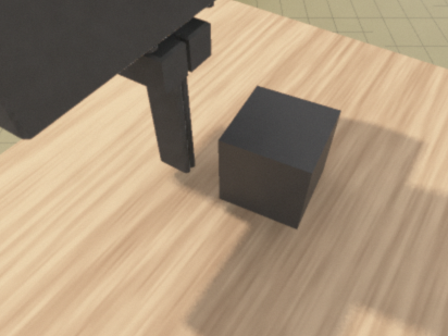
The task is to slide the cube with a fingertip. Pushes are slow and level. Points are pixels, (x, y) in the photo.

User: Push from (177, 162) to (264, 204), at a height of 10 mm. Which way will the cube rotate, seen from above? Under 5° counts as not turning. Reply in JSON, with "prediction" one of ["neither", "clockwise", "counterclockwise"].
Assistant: {"prediction": "counterclockwise"}

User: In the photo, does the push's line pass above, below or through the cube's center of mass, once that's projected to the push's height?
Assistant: Below it

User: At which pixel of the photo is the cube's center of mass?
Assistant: (276, 157)
